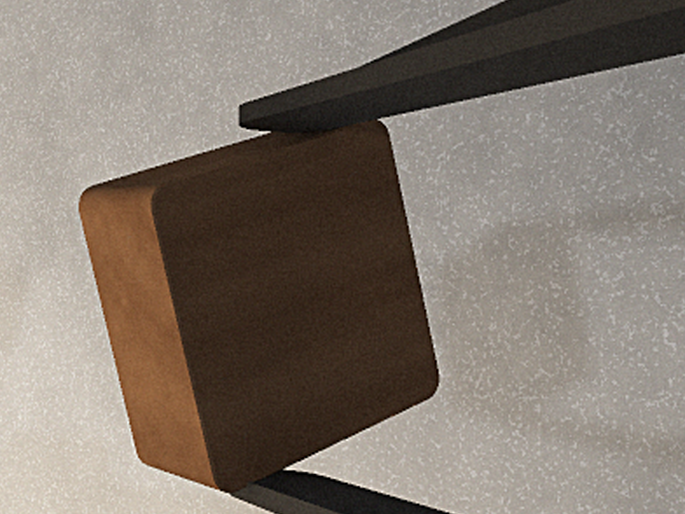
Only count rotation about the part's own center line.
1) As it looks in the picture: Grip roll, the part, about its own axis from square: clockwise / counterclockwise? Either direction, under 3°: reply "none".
Counterclockwise

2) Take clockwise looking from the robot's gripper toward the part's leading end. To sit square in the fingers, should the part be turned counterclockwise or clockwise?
Clockwise

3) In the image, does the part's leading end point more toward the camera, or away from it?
Away

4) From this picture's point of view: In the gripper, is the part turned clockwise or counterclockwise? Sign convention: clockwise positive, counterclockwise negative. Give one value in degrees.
-19
